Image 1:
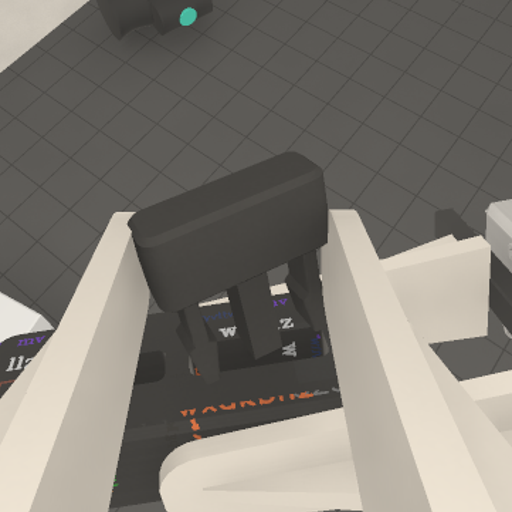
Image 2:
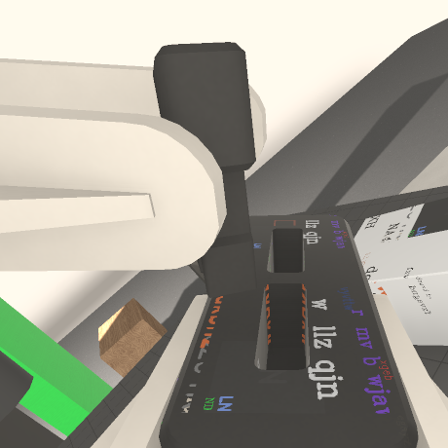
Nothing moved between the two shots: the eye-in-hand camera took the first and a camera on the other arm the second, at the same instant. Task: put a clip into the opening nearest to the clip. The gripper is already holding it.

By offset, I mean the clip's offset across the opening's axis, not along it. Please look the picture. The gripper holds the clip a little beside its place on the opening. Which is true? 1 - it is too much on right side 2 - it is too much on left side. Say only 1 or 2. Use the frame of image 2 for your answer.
2
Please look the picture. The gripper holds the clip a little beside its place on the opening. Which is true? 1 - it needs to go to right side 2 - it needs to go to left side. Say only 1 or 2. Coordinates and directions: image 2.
1
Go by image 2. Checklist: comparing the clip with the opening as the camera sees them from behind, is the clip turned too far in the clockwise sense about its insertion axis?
No
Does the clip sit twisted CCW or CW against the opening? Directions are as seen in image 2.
It sits twisted 19° CCW.
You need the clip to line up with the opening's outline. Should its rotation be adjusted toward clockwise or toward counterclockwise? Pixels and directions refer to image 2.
It should be adjusted toward clockwise.
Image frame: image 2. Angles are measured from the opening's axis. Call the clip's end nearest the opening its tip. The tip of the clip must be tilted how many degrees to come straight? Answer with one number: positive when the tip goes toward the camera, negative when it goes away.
-4°
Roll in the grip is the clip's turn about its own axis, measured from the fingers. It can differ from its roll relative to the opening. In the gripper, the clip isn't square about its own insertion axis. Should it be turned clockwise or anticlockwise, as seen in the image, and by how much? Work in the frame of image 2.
clockwise, 25°
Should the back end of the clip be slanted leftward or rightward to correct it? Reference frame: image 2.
It should be slanted rightward.
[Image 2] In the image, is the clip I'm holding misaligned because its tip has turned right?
Yes
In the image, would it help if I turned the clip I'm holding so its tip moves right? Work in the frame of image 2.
No
